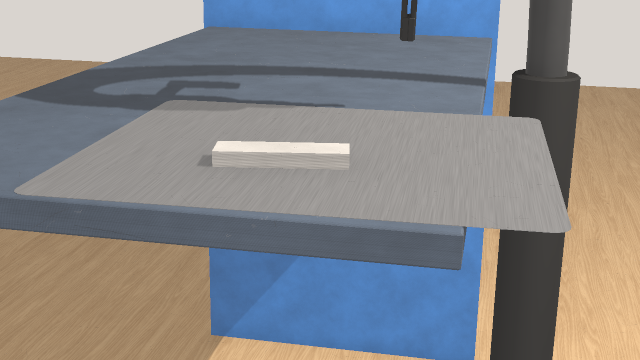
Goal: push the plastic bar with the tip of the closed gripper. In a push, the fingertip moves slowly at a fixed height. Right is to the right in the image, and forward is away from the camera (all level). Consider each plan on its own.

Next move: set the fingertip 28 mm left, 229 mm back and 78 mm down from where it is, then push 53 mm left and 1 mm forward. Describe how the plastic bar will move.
It slides along with almost no turn.

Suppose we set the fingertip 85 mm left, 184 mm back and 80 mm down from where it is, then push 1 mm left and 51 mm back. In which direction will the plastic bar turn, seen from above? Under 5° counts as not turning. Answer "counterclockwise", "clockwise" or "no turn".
clockwise

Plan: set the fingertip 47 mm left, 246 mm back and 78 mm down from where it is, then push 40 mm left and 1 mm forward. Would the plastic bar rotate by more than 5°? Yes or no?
No

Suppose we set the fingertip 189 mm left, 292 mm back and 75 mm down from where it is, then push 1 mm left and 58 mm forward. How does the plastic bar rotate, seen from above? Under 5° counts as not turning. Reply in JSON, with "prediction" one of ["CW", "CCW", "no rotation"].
{"prediction": "CW"}

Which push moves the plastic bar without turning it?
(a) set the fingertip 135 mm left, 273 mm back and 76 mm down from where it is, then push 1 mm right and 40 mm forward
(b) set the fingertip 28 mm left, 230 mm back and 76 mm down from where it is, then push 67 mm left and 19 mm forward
(a)

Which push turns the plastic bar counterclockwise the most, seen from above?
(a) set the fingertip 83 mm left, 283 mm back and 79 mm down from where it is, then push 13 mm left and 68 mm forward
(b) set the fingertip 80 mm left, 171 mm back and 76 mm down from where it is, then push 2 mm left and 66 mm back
(a)

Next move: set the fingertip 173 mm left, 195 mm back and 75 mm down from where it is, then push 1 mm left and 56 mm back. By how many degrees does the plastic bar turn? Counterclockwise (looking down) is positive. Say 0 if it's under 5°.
35

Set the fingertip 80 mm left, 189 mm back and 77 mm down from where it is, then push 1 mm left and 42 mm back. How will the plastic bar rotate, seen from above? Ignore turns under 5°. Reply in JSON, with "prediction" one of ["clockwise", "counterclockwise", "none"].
{"prediction": "clockwise"}

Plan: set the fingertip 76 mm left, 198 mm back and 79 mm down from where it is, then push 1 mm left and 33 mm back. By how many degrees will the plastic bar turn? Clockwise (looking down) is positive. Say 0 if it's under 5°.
18

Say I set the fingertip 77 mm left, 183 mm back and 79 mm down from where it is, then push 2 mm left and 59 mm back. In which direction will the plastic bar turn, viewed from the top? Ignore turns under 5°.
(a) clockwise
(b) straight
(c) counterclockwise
a
